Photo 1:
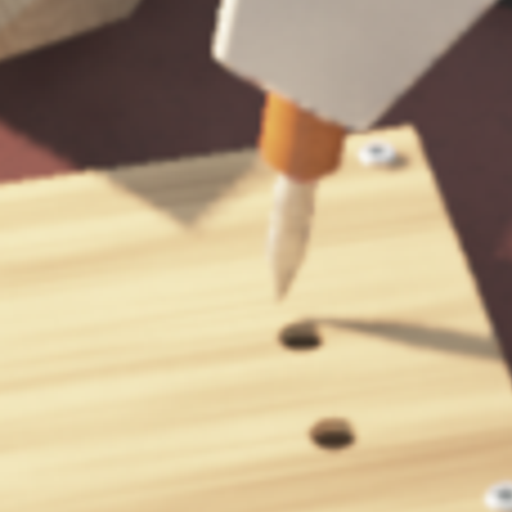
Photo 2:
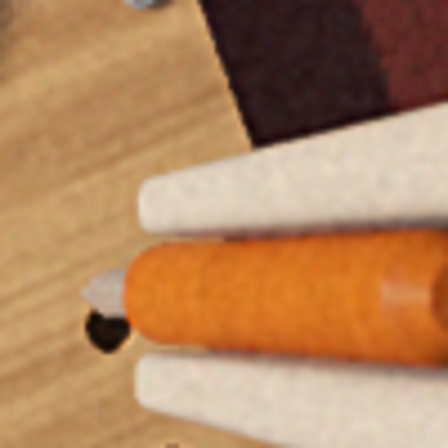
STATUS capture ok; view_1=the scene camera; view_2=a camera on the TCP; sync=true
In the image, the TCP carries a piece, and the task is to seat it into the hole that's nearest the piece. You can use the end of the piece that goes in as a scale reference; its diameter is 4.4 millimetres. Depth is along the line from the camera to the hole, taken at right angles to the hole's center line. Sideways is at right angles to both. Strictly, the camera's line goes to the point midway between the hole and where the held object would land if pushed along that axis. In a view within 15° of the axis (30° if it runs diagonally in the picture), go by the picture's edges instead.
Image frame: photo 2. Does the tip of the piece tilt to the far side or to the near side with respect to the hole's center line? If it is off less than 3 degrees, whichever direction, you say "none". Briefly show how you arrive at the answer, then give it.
If it were straight, the piece would be seen about 16° from end-on
It's seen about 22° from end-on
Its tail end leans 22 - 16 = 6° to the far side, so its tip points to the near side
So: near side
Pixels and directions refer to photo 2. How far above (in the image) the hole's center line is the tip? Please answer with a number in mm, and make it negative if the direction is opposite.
1.9
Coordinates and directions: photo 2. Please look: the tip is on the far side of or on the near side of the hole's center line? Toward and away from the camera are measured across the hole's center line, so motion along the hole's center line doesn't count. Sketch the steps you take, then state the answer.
Photo 2: tip at (83, 292), hole at (112, 326)
Photo 1: tip at (278, 303), hole at (302, 336)
Let g be the gap along the axis, d the offset away from photo 2's camera, and s the offset downward in photo 2
s ≈ -1.9 mm
In photo 2 it looks -3.9 mm out along the axis: 0.3 g + 0.95 d + 0.02 s = -3.9
In photo 1 it looks 3.7 mm out along the axis: 0.78 g - 0.37 d - 0.51 s = 3.7
Solving: g = 1.4 mm, d = -4.5 mm
So: near side
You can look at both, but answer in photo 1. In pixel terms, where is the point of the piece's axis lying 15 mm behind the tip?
(297, 188)
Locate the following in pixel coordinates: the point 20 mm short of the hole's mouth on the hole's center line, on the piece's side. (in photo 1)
(298, 188)
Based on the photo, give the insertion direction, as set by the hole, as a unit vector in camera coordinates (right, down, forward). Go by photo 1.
[-0.01, 0.85, 0.53]
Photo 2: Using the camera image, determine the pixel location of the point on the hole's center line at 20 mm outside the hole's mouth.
(174, 355)
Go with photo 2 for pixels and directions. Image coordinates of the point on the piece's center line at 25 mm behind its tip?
(200, 294)
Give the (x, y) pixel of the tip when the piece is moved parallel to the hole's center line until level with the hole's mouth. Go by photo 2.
(80, 291)
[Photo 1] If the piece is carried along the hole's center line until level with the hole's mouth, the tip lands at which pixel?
(279, 312)
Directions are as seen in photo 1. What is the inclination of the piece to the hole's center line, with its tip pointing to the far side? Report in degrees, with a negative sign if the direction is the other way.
-4
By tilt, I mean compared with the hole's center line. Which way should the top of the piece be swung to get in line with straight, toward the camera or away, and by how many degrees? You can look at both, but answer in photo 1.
Toward the camera, 4°
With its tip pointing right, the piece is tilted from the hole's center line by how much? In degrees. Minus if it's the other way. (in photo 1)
-9
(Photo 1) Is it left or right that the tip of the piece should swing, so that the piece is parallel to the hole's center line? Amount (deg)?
9 degrees right
